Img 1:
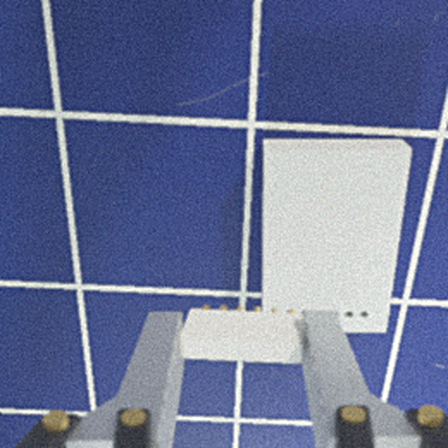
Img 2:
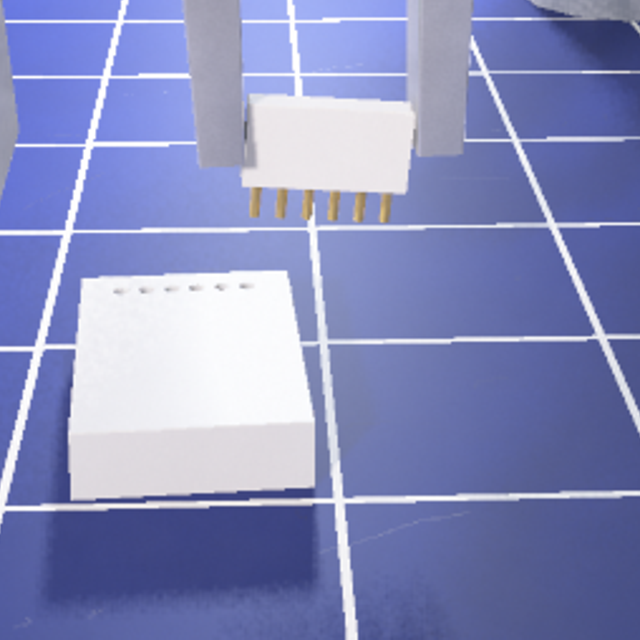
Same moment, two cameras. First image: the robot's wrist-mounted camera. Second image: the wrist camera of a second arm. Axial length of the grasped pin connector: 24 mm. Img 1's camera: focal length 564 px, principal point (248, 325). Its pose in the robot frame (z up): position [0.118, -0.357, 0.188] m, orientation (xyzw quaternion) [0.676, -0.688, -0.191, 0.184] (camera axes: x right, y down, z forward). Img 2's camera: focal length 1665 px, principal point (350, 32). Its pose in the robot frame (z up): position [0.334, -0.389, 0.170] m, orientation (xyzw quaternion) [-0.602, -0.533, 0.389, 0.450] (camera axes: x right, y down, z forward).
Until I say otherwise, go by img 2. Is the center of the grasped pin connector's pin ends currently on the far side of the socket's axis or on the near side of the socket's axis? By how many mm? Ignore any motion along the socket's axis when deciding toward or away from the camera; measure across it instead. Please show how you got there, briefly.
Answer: Img 2: leading end at (319, 218), socket at (184, 288)
Img 1: leading end at (248, 309), socket at (326, 315)
Let g be the gap along the axis, d the offset away from img 2's camera, and s the offset to the right in img 2
s ≈ 26.8 mm
In img 2 it looks 12.5 mm out along the axis: 0.9 g + 0.43 d - 0.02 s = 12.5
In img 1 it looks -6.7 mm out along the axis: 0.51 g + 0.82 d - 0.27 s = -6.7
Solving: g = 20.2 mm, d = -11.9 mm
Answer: near side, 11.9 mm
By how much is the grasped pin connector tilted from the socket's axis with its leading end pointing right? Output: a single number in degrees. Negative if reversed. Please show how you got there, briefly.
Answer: Leading end at (319, 218)
20 mm back along its center line: (329, 122)
If it were straight, that would be at (320, 120)
The difference has a component of 9.2 px right
At about 5.26 px/mm, that's 9.2 / 5.26 = 1.7 mm
Its back end leans asin(1.7 / 20) = 5° that way, so its leading end points left
Answer: -5
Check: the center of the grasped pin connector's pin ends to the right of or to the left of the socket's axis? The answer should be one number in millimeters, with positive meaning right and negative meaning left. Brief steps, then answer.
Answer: Leading end at (319, 218), socket at (184, 288)
Gap along the axis ≈ 20.1 mm
Pushed straight in, it lands at (318, 312)
Its miss has a component of 134.1 px right
Scale that way ≈ 5.01 px/mm
Offset = 134.1 / 5.01 = 26.8 mm
Answer: 26.8
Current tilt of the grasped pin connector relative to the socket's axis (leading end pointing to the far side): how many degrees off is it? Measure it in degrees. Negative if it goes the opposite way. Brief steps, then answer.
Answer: Leading end at (319, 218)
20 mm back along its center line: (329, 122)
If it were straight, that would be at (320, 120)
The difference has a component of 1.2 px to the near side
At about 1.82 px/mm, that's 1.2 / 1.82 = 0.7 mm
Its back end leans asin(0.7 / 20) = 2° that way, so its leading end points to the far side
Answer: 2
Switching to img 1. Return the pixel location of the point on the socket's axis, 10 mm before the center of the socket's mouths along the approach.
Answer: (330, 330)
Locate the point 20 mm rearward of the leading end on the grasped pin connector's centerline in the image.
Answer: (241, 343)
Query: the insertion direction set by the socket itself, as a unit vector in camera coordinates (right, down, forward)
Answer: [0.01, -0.51, 0.86]
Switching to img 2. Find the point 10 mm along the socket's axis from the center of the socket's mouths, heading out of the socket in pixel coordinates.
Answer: (183, 242)
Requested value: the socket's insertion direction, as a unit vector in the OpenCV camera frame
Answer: [-0.01, 0.96, 0.29]
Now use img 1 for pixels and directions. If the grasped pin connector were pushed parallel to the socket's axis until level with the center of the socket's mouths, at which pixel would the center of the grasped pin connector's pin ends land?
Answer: (249, 279)
